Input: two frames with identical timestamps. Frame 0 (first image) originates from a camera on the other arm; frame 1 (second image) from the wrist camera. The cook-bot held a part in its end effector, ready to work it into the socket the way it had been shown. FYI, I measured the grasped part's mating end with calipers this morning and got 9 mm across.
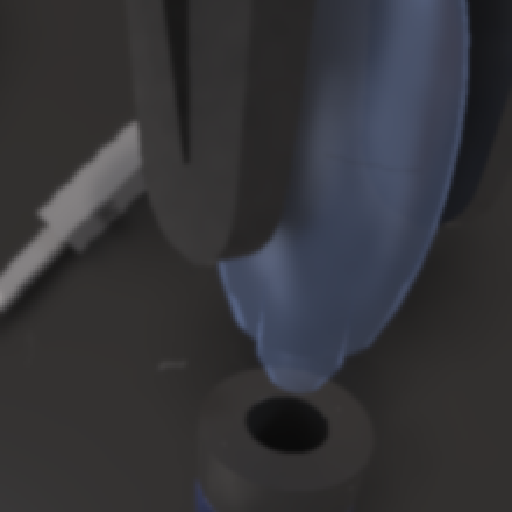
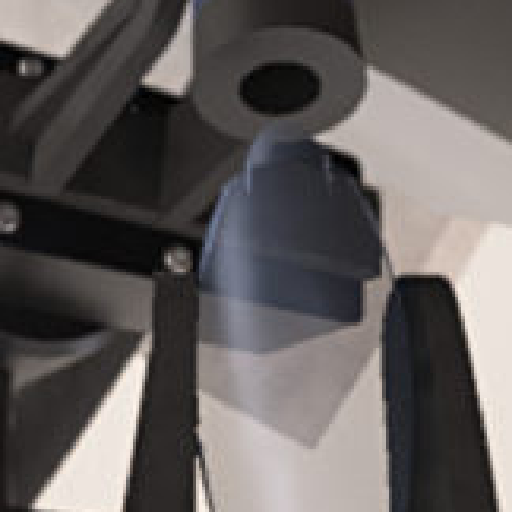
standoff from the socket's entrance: 7.2 mm

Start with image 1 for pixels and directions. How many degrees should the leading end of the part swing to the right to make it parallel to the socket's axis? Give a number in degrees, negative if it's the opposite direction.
0
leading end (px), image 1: [296, 375]
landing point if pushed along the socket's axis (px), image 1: [287, 422]
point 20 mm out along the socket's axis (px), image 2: [292, 238]
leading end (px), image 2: [284, 138]
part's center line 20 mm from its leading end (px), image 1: [322, 203]
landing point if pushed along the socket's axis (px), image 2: [280, 89]
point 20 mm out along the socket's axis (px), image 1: [312, 271]
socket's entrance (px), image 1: [287, 422]
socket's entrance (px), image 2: [280, 89]
